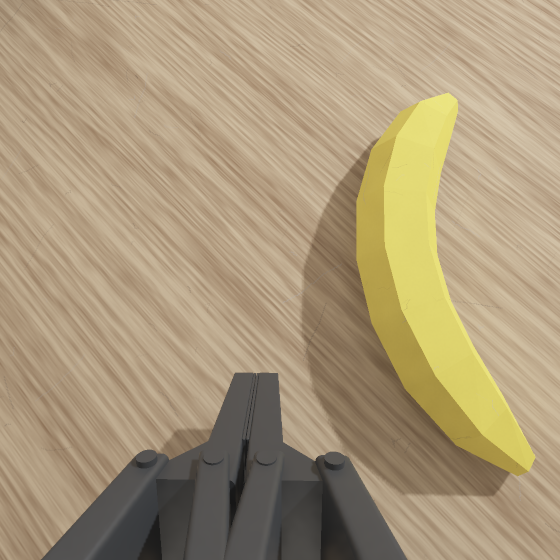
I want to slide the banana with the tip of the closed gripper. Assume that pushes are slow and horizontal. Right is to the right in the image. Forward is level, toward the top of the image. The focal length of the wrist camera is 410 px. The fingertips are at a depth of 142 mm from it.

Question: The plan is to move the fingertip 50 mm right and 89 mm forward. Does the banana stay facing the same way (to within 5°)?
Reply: No
